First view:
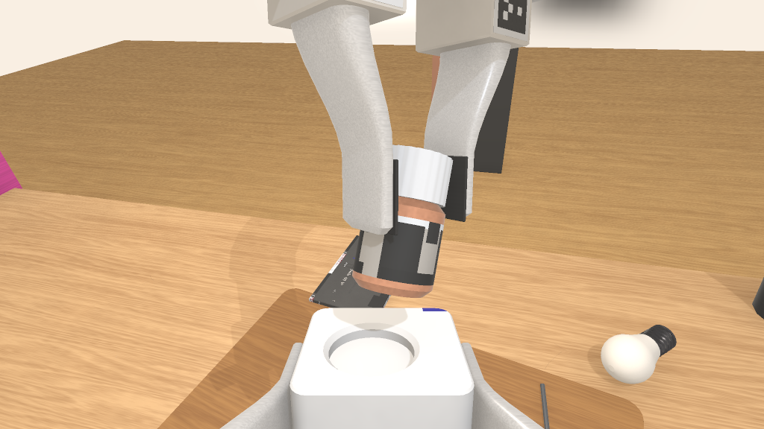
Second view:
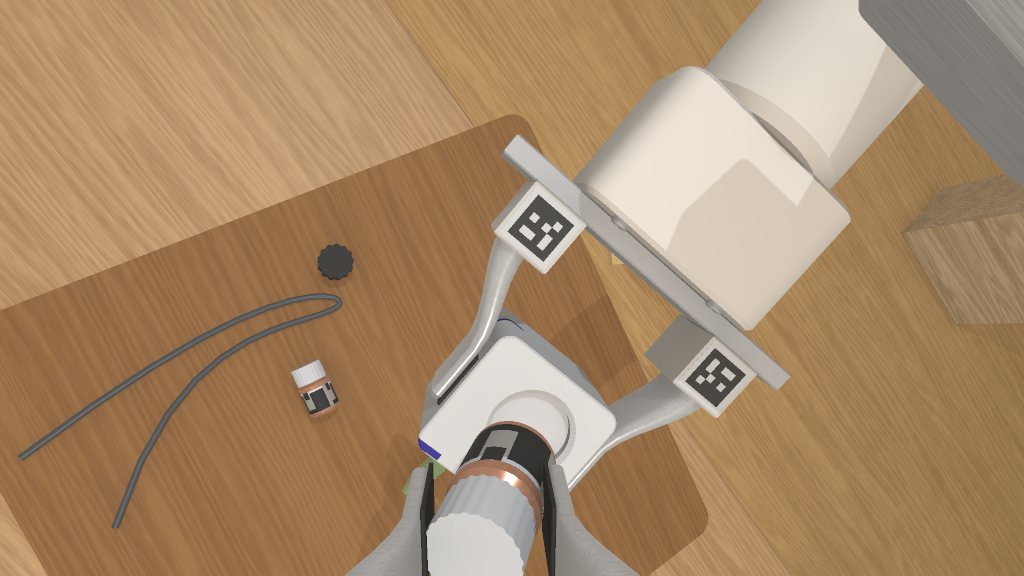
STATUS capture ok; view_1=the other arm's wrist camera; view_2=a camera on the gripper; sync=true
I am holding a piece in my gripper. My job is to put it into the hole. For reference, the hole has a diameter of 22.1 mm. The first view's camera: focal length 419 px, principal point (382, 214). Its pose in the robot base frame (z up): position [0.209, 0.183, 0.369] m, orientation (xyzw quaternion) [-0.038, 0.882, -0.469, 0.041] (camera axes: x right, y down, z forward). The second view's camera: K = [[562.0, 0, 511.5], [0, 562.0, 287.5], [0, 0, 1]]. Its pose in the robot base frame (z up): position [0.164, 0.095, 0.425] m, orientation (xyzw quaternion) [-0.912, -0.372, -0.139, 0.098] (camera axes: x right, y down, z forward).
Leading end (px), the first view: (390, 290)
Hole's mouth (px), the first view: (371, 346)
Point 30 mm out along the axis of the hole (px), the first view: (370, 235)
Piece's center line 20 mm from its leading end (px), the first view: (404, 213)
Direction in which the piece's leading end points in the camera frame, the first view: [-0.18, 0.98, -0.04]
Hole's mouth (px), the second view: (530, 433)
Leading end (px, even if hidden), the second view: (515, 455)
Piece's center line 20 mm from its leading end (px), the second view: (493, 507)
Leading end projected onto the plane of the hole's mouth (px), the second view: (510, 431)
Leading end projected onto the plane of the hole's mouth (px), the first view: (390, 340)
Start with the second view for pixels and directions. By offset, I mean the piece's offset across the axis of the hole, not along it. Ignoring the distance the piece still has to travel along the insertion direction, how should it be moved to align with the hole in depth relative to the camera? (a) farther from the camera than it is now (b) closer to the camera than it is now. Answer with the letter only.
a
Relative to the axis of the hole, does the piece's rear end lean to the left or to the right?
Left
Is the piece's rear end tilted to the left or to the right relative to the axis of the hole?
Left
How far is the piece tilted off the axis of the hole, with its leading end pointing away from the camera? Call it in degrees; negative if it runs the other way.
-1.5
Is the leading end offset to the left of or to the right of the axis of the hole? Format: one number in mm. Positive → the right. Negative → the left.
-5.3
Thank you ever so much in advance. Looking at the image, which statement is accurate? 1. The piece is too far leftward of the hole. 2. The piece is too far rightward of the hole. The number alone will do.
1
